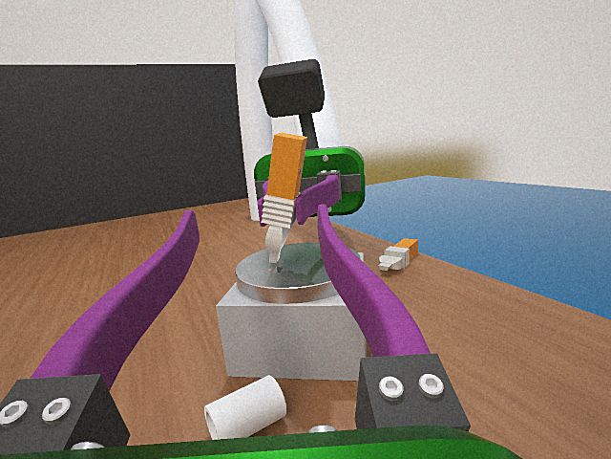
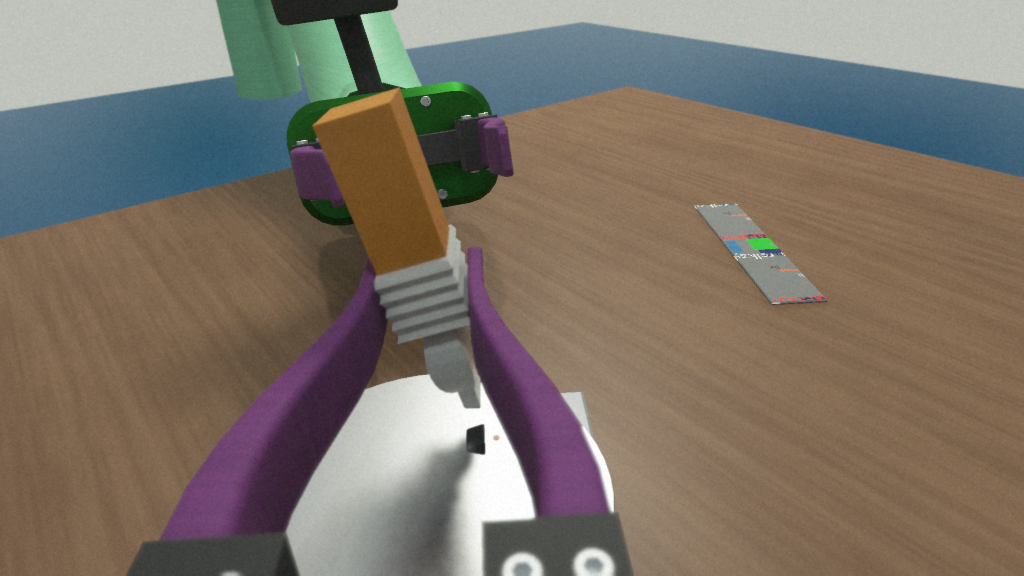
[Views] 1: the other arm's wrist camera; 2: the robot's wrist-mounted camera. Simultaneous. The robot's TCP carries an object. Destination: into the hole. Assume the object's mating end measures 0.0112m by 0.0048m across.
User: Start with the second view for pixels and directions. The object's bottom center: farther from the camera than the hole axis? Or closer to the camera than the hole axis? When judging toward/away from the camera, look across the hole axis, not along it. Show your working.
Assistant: The second view: bottom at [472, 397], hole at [475, 439]
The first view: bottom at [274, 259], hole at [277, 269]
Let g be the gap along the axis, d the offset away from the second view's camera, and s the offset to the right in the second view
s ≈ -0.1 mm
In the second view it looks 10.5 mm out along the axis: 0.71 g + 0.7 d = 10.5
In the first view it looks 6.7 mm out along the axis: 0.93 g - 0.35 d + 0.09 s = 6.7
Solving: g = 9.3 mm, d = 5.6 mm
Final answer: Farther

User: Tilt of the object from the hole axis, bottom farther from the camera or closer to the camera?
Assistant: Closer

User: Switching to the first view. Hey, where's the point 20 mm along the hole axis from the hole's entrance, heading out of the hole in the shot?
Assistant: [274, 240]

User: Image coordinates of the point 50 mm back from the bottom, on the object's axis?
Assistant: [284, 183]

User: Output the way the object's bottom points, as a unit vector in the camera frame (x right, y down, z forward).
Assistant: [-0.15, 0.92, 0.36]

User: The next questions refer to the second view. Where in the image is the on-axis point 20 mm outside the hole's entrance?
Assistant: [471, 379]

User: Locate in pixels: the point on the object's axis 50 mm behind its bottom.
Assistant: [404, 224]

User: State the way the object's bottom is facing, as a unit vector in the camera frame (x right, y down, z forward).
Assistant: [0.27, 0.85, 0.45]

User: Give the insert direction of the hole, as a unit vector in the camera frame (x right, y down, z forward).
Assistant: [0.02, 0.85, 0.52]

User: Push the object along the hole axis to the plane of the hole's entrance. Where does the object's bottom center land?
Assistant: [474, 424]

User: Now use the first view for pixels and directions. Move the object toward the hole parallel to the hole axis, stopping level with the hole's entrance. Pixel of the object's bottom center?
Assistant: [276, 273]
